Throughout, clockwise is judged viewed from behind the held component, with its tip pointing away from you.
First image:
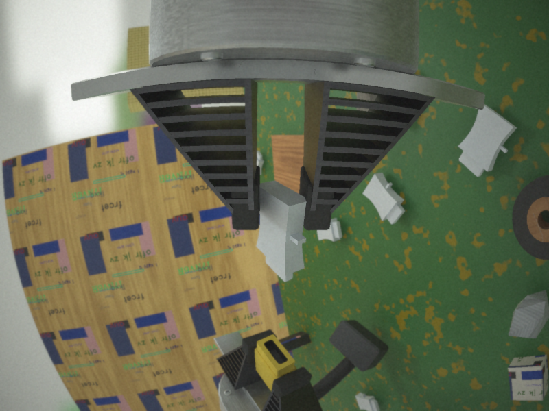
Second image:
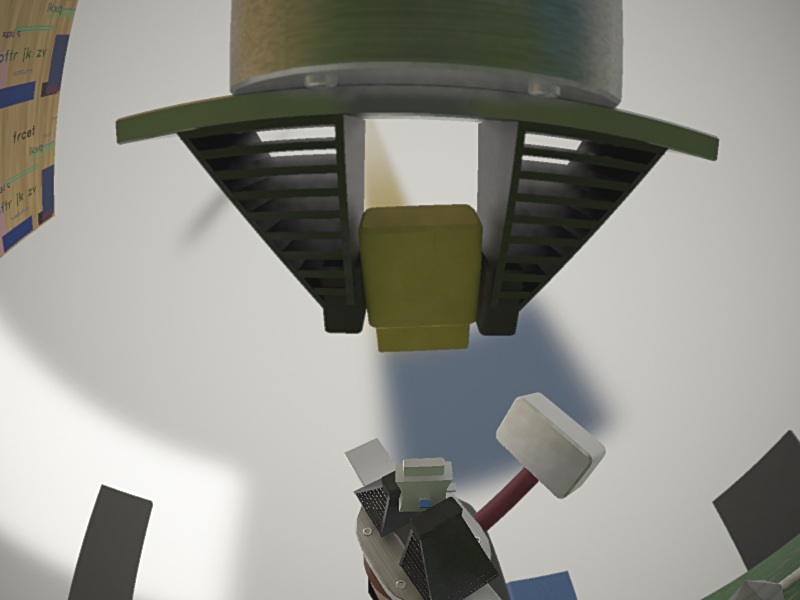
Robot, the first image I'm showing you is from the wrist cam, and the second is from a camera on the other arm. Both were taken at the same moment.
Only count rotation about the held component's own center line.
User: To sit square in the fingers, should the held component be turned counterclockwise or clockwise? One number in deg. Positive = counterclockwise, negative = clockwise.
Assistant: -30.6
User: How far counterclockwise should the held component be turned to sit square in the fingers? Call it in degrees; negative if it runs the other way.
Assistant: -30.6
